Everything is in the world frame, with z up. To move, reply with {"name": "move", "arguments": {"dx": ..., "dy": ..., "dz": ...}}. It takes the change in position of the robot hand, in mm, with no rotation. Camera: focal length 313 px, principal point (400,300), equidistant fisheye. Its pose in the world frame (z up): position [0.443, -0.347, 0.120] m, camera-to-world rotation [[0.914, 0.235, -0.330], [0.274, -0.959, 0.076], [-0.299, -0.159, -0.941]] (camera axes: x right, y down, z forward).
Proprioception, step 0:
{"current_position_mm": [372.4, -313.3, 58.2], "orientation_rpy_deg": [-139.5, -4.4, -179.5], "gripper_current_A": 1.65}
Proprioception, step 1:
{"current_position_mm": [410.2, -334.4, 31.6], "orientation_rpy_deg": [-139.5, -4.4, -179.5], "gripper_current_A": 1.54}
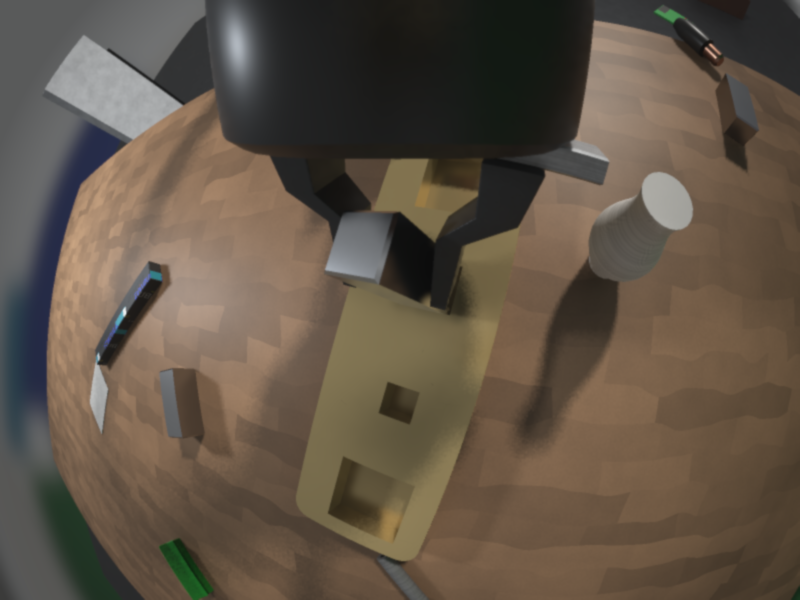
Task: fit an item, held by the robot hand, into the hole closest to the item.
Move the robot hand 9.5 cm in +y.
{"name": "move", "arguments": {"dx": 0.0, "dy": 95.0, "dz": 0.0}}
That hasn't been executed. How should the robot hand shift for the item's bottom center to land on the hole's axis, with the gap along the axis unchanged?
{"name": "move", "arguments": {"dx": 0.0, "dy": 0.9, "dz": 0.0}}
